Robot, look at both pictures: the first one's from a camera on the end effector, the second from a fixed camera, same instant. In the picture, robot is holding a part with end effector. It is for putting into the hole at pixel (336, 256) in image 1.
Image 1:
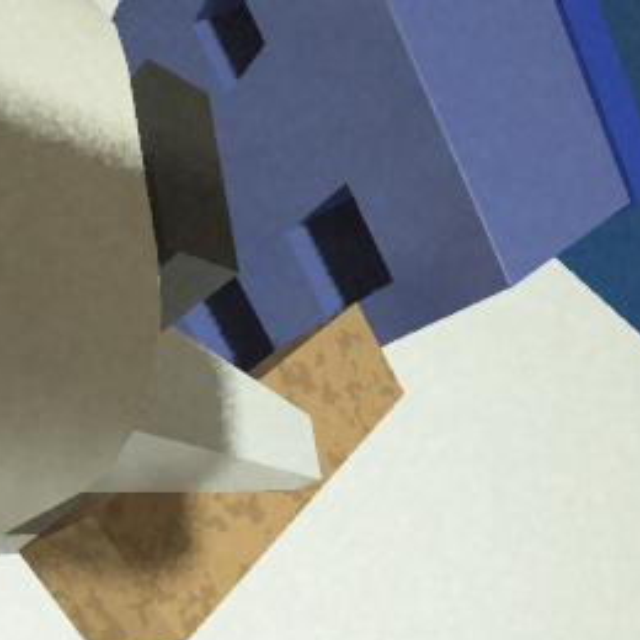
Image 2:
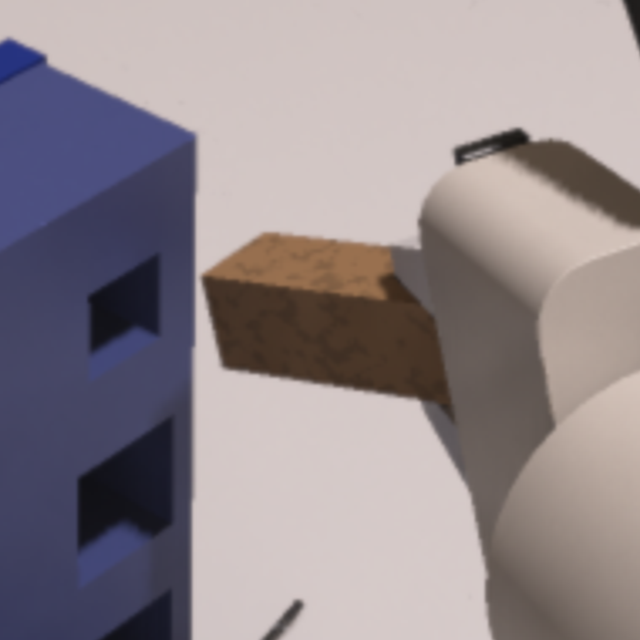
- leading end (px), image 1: (339, 370)
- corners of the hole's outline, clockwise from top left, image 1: (285, 233), (346, 182), (394, 281), (328, 319)
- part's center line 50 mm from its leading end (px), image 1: (223, 477)
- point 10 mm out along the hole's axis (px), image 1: (307, 274)
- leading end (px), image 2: (243, 299)
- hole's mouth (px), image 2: (124, 316)
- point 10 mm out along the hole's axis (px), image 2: (160, 335)
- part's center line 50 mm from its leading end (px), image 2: (433, 326)
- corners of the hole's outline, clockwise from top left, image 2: (88, 295), (160, 251), (160, 337), (89, 382)
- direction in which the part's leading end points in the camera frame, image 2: [-0.73, -0.12, 0.67]
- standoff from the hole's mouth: 14.4 mm
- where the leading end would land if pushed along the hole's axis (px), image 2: (192, 274)
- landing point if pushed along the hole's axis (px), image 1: (379, 342)
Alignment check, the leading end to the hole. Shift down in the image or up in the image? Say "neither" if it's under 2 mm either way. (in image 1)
up
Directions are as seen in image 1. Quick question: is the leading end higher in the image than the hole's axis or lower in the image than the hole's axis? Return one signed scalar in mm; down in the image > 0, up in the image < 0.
+21.4
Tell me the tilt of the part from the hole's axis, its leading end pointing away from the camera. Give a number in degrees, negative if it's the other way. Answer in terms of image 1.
+17
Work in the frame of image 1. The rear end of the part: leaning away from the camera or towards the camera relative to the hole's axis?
towards
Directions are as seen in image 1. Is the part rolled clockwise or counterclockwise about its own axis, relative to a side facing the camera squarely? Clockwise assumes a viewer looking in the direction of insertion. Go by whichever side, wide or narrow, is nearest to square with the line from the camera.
clockwise
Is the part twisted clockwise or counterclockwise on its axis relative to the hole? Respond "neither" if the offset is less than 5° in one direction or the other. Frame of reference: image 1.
neither
